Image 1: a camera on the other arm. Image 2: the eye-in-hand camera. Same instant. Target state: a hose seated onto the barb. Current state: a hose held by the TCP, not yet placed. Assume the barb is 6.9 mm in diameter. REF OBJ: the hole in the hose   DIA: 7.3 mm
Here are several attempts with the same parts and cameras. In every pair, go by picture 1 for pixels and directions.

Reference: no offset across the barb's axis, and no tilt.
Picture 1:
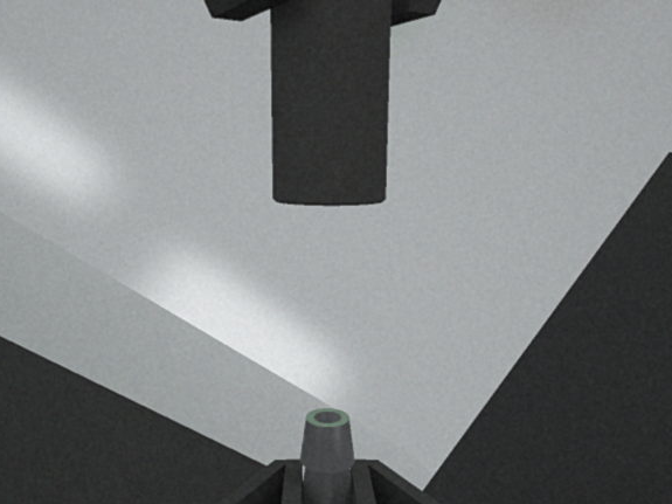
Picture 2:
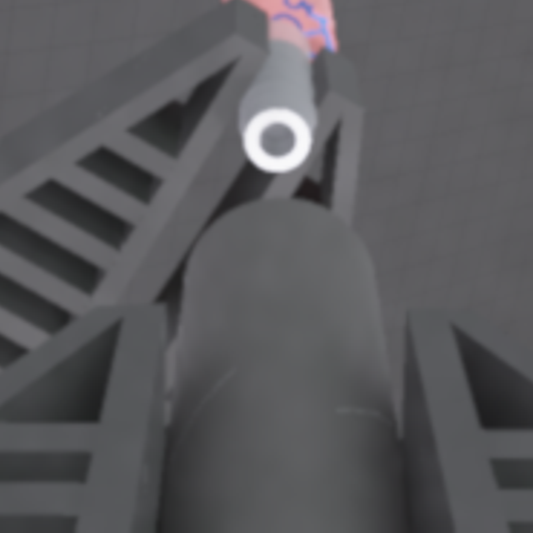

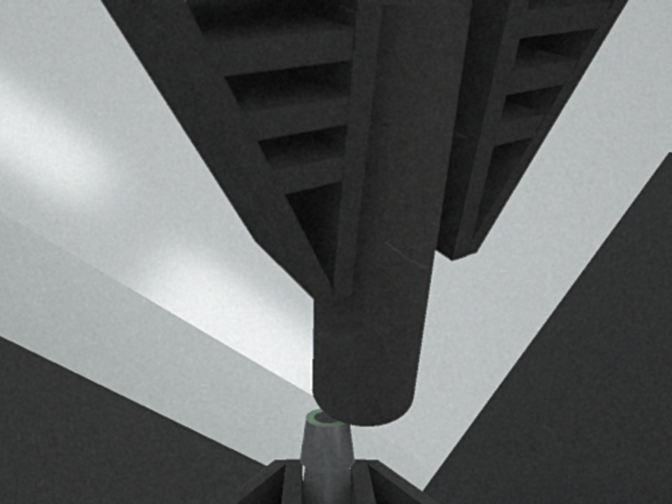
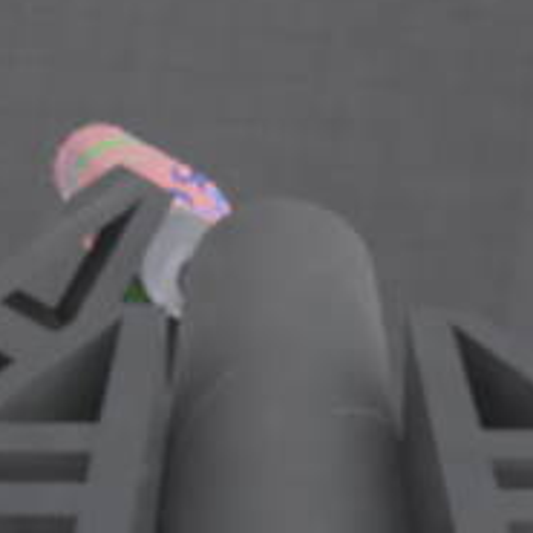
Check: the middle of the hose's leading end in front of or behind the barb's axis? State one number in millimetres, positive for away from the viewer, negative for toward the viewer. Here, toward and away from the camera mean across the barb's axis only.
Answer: 2.6

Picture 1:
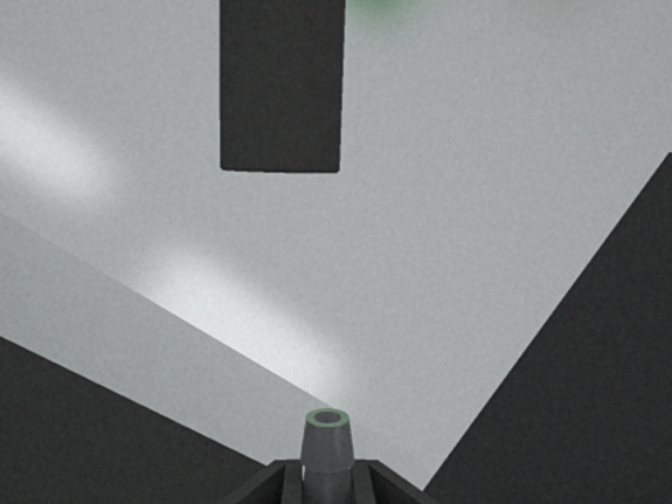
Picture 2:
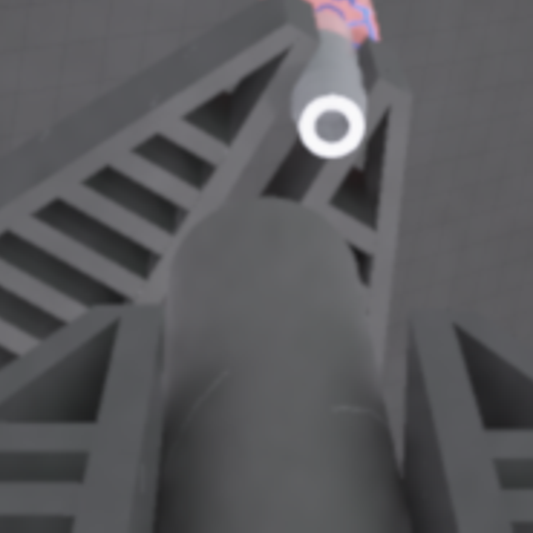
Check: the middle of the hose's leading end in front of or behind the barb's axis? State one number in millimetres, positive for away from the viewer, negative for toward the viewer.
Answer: -3.1

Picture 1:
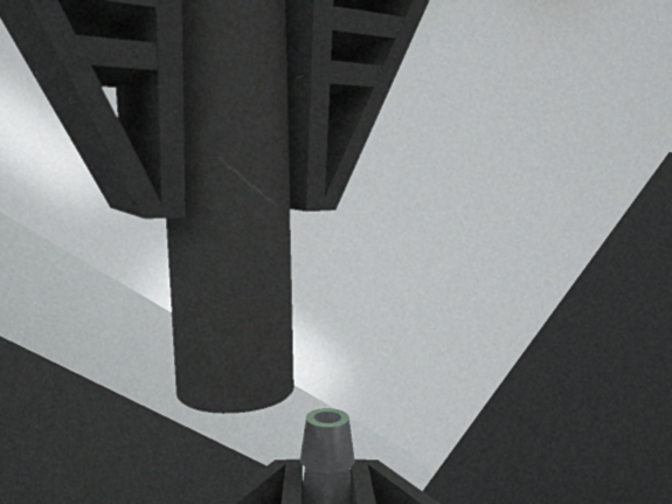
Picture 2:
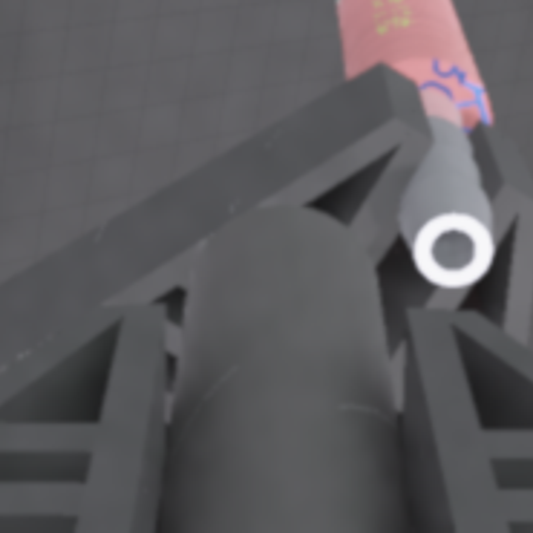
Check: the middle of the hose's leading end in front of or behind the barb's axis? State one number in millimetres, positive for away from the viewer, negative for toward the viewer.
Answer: -6.0

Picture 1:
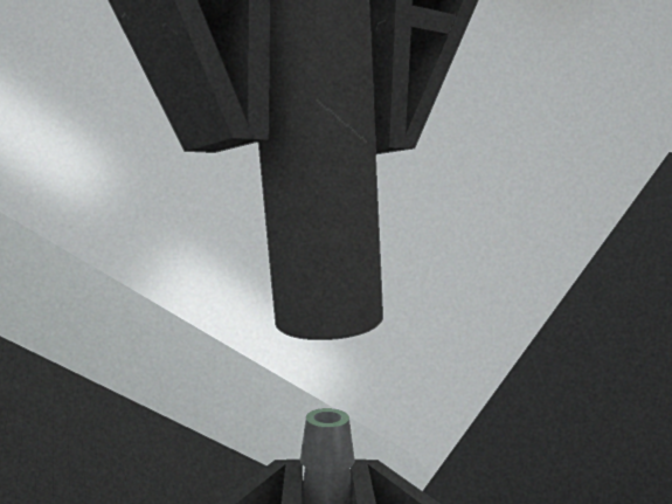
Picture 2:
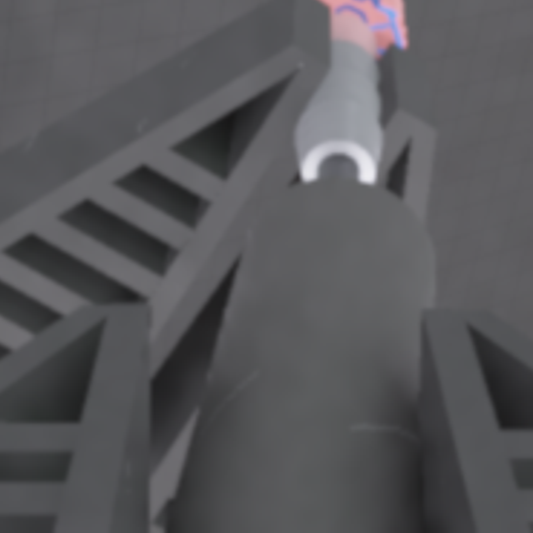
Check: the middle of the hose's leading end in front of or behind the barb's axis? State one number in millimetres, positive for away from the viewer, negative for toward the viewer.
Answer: 0.0

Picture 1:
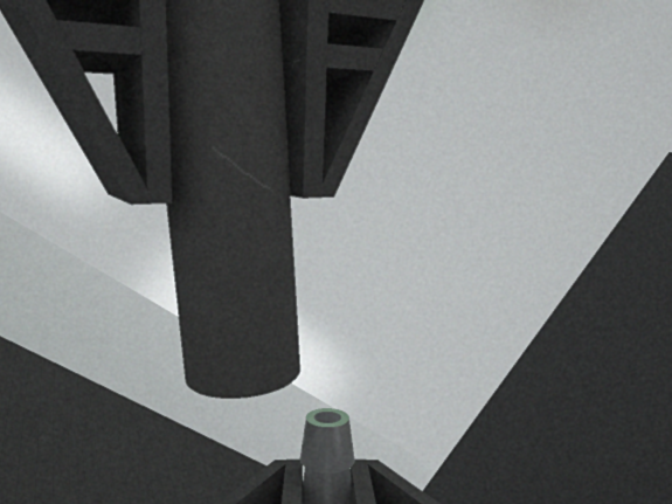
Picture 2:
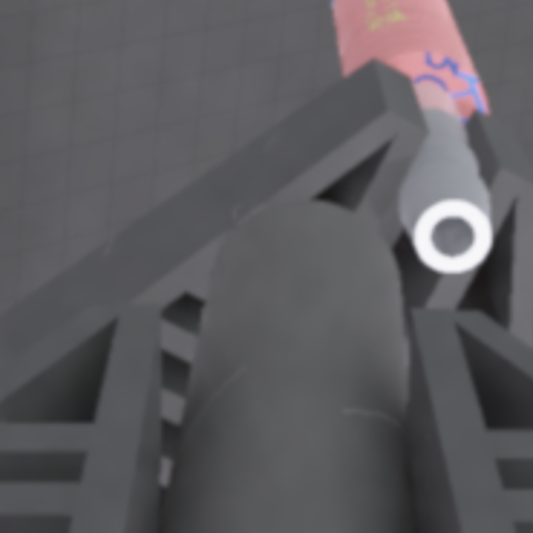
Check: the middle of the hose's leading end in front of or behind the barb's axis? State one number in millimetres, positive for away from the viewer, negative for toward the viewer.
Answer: -4.8
